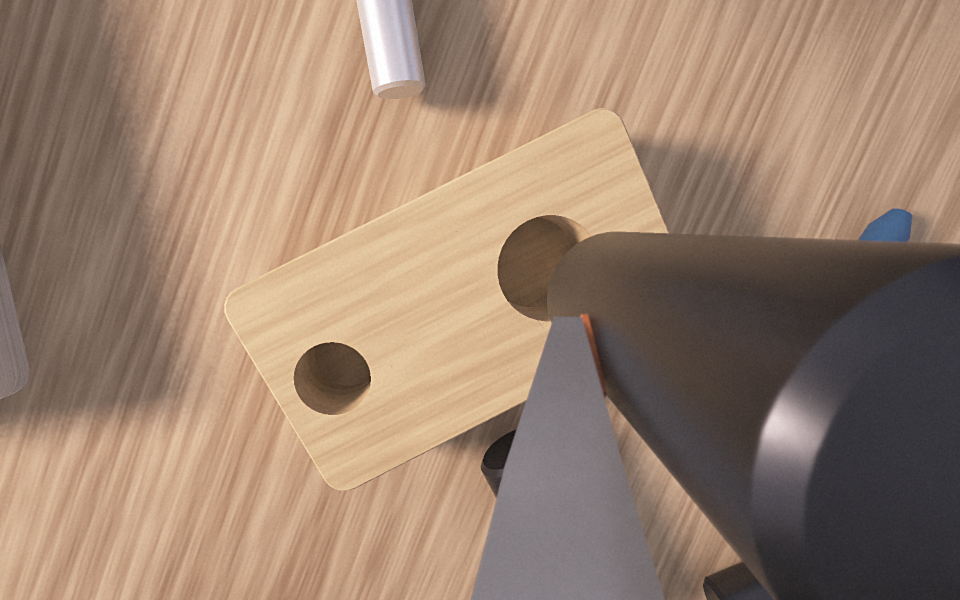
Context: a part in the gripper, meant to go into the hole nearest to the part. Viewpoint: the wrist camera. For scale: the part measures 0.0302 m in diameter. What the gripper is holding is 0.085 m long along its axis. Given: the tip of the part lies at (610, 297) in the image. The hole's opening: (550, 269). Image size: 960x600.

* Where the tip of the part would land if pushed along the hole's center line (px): (560, 277)
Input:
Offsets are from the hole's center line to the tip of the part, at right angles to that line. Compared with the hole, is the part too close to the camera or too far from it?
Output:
Too far
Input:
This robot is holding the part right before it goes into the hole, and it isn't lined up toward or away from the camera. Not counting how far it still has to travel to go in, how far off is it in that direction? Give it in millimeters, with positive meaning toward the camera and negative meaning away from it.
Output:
-4.3 mm
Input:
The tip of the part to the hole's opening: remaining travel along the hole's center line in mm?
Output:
Can't tell exactly from nearly end-on: roughly 31 to 48 mm. A look from the side would help.
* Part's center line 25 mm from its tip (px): (650, 317)
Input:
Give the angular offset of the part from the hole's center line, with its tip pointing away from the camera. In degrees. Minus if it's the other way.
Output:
4
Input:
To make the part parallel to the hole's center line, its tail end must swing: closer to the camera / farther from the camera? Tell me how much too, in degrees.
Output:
4 degrees farther
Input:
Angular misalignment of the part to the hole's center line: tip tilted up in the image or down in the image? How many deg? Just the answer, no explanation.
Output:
2 degrees up
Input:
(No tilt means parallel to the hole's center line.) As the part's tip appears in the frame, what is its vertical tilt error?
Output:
Tip tilted up
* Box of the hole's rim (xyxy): [497, 215, 601, 321]
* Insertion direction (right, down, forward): [-0.10, -0.14, 0.98]
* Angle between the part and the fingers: 36 degrees
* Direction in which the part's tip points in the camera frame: [-0.02, -0.14, 0.99]
